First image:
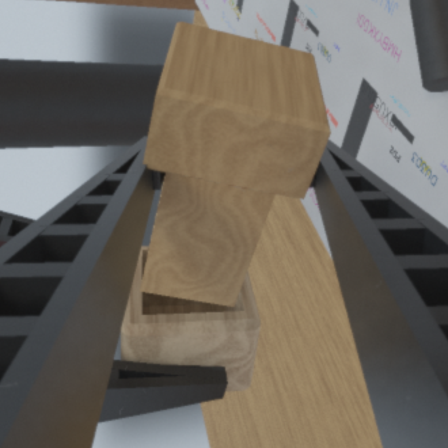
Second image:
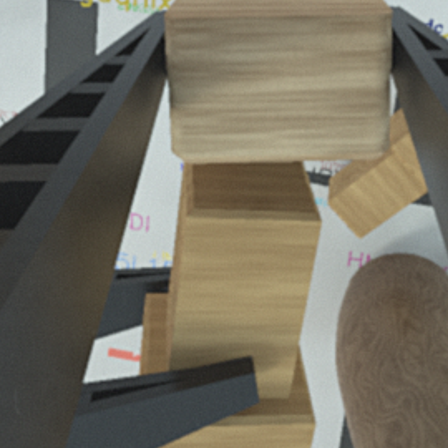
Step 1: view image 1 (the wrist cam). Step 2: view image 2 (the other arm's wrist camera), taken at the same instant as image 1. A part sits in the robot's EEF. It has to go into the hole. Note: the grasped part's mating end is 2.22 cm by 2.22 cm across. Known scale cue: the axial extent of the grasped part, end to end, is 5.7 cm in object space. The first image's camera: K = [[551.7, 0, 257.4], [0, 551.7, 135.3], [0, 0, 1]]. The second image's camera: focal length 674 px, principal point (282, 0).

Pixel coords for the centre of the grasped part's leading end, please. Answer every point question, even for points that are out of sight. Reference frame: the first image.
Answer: (191, 266)
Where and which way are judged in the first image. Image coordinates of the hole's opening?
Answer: (190, 278)
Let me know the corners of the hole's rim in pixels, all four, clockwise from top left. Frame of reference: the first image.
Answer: (142, 249), (230, 248), (244, 311), (141, 315)
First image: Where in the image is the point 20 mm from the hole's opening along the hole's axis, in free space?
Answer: (195, 216)
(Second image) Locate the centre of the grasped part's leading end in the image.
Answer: (249, 175)
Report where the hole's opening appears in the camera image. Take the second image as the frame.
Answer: (283, 123)
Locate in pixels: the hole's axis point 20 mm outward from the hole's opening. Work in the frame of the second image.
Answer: (285, 227)
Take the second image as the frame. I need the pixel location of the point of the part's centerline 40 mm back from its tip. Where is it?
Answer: (223, 352)
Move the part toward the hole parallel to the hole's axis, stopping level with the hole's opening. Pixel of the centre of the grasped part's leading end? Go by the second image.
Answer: (248, 126)
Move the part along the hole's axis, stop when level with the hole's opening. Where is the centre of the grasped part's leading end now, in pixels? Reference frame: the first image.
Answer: (188, 294)
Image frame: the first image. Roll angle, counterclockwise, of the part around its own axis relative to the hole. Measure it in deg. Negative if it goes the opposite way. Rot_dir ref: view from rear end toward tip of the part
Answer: -8.3
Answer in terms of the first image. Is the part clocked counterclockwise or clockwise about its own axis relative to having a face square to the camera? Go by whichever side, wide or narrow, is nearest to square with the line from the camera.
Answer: counterclockwise
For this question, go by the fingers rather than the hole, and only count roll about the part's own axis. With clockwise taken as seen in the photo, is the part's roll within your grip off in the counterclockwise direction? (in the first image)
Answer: No
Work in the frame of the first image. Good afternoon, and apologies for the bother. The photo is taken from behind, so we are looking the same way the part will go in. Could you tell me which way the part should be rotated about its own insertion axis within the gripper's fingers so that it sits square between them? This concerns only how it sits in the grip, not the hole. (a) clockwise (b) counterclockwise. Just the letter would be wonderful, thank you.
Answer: b
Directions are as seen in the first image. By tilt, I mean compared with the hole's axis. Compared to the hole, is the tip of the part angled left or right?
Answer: Left.
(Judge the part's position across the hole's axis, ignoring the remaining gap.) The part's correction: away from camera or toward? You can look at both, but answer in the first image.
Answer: Away from the camera.
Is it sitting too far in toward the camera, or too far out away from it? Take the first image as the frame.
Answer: Too far in toward the camera
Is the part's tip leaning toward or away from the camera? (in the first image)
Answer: It's leaning away from the camera.
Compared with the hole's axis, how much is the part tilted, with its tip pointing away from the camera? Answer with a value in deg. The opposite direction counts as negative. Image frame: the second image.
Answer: -6.9
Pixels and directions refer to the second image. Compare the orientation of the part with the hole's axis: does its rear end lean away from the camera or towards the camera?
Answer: away
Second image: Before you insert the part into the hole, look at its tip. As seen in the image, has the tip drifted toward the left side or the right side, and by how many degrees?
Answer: The right side, 8.9 degrees
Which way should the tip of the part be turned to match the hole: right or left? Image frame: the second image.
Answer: Left
